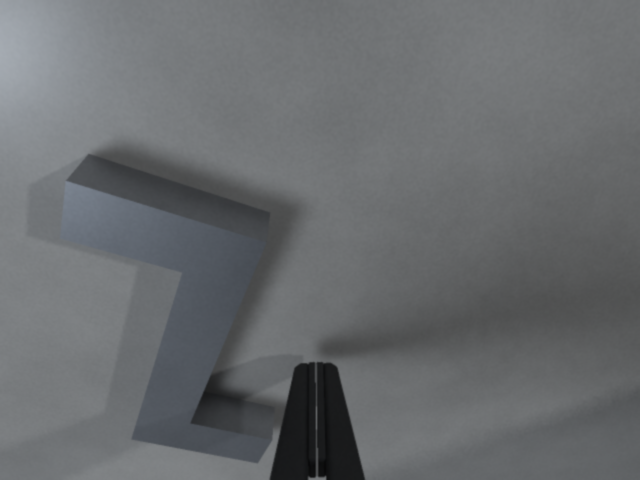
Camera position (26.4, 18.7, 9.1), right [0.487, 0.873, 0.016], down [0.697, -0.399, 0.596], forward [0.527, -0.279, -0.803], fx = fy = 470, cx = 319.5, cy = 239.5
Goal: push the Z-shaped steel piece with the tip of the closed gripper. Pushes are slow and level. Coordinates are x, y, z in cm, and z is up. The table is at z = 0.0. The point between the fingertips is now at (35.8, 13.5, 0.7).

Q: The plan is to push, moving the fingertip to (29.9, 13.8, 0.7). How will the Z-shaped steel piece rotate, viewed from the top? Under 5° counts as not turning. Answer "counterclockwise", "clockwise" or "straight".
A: counterclockwise

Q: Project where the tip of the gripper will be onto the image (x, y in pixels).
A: (191, 210)

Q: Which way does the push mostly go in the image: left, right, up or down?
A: up

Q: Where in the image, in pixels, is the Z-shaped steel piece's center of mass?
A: (191, 341)
